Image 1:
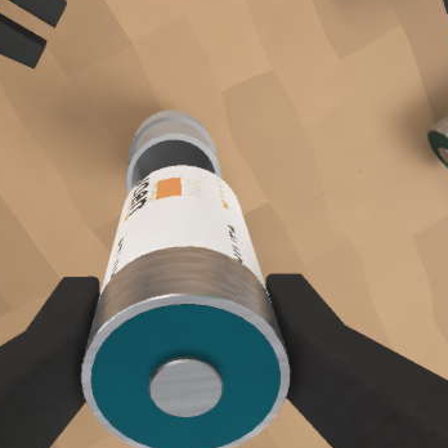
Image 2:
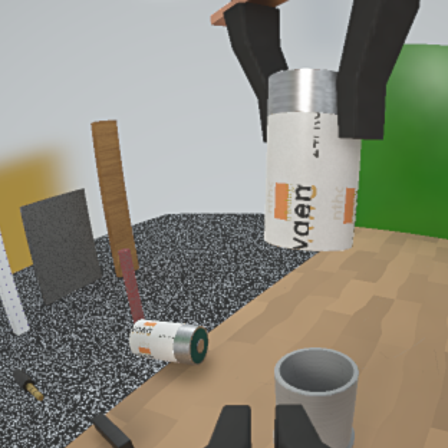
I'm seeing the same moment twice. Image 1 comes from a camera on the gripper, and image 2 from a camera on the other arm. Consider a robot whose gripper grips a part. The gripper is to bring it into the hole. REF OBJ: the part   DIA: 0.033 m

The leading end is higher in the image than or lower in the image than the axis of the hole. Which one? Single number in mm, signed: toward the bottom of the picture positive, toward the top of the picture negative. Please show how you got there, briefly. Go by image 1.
Leading end at (181, 222), hole at (173, 181)
Gap along the axis ≈ 58.1 mm
Pushed straight in, it lands at (177, 173)
Its miss has a component of 8.5 px toward the top of the picture
Scale that way ≈ 2.47 px/mm
Offset = 8.5 / 2.47 = 3.4 mm
=> -3.4

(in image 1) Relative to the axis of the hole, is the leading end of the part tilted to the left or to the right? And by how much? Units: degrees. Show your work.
Leading end at (181, 222)
50 mm back along its center line: (184, 338)
If it were straight, that would be at (189, 316)
The difference has a component of 5.1 px to the left
At about 5.67 px/mm, that's 5.1 / 5.67 = 0.9 mm
Its back end leans asin(0.9 / 50) = 1° that way, so its leading end points to the right
=> 1° right

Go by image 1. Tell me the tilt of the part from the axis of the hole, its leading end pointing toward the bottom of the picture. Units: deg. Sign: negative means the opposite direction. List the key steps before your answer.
Leading end at (181, 222)
50 mm back along its center line: (184, 338)
If it were straight, that would be at (189, 316)
The difference has a component of 22.8 px toward the bottom of the picture
At about 4.96 px/mm, that's 22.8 / 4.96 = 4.6 mm
Its back end leans asin(4.6 / 50) = 5° that way, so its leading end points toward the top of the picture
=> -5

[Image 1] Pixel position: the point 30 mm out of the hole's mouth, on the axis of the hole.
(175, 204)

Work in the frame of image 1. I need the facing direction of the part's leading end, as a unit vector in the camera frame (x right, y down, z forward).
[-0.01, -0.39, 0.92]

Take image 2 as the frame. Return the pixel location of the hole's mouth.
(316, 369)

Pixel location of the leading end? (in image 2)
(308, 241)

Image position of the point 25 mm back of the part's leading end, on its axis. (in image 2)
(312, 175)

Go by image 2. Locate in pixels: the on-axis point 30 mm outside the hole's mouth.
(317, 308)

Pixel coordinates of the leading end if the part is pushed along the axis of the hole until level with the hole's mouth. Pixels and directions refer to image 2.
(308, 370)

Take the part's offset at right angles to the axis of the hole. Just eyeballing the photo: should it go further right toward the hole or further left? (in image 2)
It should go further right.

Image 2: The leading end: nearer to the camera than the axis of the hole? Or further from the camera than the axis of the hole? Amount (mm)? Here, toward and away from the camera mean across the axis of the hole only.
1.3 mm nearer

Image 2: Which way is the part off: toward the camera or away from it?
Toward the camera, 1.3 mm.
